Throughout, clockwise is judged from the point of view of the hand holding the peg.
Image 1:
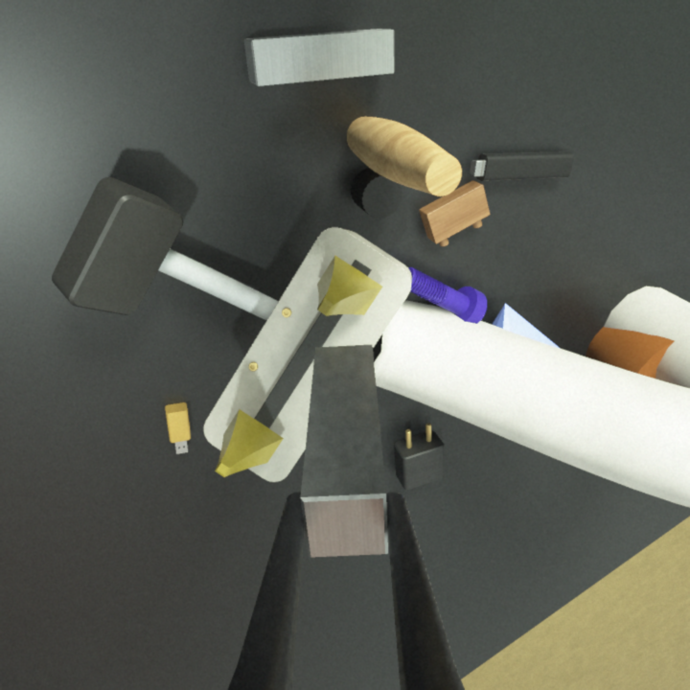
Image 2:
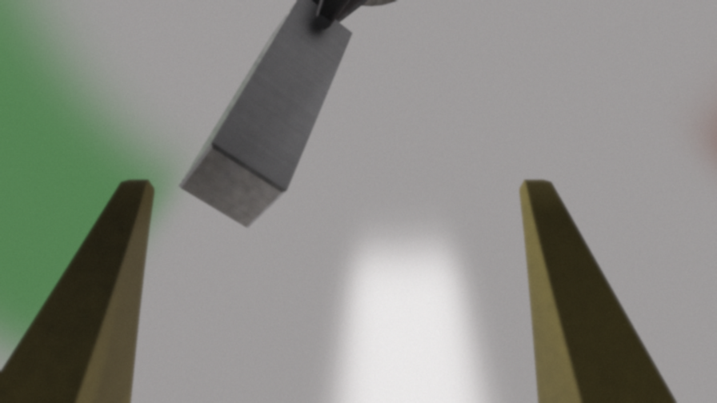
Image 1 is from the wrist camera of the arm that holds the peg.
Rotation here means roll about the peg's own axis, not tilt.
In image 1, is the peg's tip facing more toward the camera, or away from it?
away

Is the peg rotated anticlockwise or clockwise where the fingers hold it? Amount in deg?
anticlockwise, 4 deg
